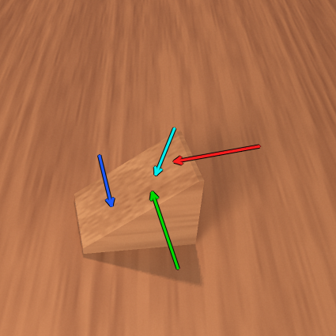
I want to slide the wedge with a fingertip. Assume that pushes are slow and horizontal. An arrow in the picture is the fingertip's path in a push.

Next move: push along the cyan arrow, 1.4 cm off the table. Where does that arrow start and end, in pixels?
From (174, 128) to (155, 174)

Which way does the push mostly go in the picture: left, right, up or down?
down

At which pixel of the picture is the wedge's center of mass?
(148, 199)

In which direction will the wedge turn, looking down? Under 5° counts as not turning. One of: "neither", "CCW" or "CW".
neither
